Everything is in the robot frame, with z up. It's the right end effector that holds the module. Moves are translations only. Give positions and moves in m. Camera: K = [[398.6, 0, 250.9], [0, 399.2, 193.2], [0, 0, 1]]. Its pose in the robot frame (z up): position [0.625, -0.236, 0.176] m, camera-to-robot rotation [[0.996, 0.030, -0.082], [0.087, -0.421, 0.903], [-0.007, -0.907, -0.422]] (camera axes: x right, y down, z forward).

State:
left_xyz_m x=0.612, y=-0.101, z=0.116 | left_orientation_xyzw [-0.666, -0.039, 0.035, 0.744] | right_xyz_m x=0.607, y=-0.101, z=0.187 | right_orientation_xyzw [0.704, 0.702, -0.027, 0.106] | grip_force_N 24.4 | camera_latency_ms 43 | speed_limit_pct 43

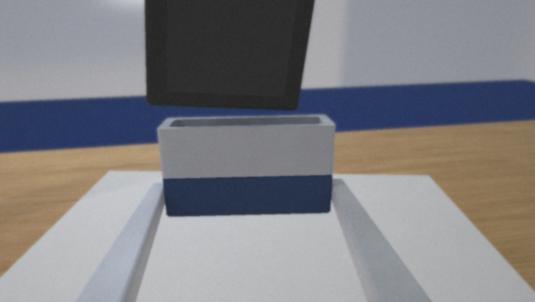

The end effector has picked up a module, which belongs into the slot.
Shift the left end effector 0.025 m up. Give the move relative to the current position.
x=0.000, y=0.000, z=0.025
